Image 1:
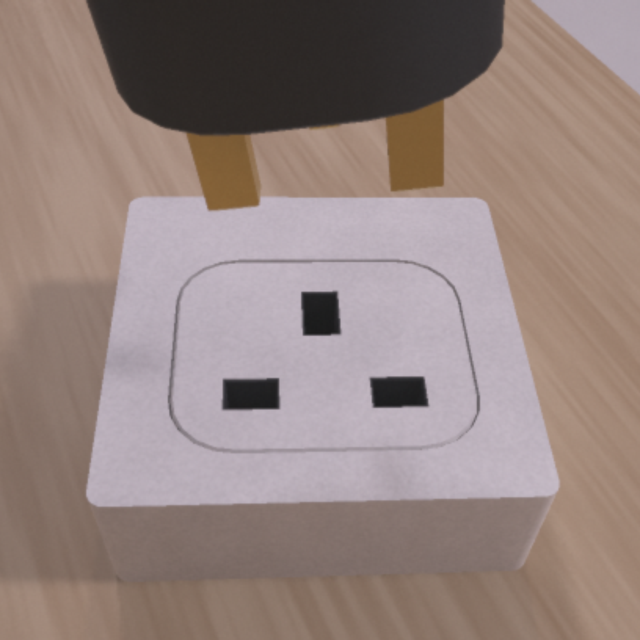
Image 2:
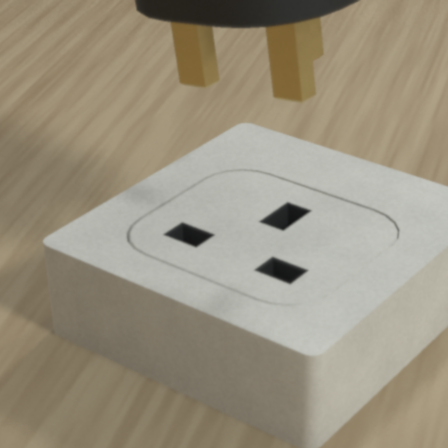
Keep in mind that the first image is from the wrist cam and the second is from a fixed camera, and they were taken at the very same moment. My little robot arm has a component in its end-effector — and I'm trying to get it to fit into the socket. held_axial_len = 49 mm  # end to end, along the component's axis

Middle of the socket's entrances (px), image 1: (322, 346)
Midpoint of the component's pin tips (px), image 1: (324, 146)
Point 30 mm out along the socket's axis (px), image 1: (328, 176)
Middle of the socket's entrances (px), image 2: (263, 231)
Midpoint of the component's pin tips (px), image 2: (278, 74)
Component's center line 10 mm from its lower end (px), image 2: (272, 20)
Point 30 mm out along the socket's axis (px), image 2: (263, 88)
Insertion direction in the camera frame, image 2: [0.00, 0.81, 0.59]
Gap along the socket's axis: 30.9 mm
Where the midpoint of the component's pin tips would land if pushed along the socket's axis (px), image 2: (277, 220)
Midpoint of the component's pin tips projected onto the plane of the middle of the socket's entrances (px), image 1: (319, 323)
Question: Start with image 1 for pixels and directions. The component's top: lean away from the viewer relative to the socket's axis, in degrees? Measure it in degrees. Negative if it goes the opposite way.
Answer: 0
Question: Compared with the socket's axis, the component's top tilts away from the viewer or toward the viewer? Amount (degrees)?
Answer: 0 degrees
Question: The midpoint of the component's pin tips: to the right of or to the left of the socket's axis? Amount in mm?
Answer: Left, 0.6 mm
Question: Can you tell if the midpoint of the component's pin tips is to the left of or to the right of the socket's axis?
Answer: Left
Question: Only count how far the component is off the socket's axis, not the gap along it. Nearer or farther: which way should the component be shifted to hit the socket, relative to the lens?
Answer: Nearer
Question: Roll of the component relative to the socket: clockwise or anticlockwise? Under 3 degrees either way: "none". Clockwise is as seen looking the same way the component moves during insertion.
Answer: none
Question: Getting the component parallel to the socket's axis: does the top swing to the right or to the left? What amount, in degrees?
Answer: Right, 9 degrees
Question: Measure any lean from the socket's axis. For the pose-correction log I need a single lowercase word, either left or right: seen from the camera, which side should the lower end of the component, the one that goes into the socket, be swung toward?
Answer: left
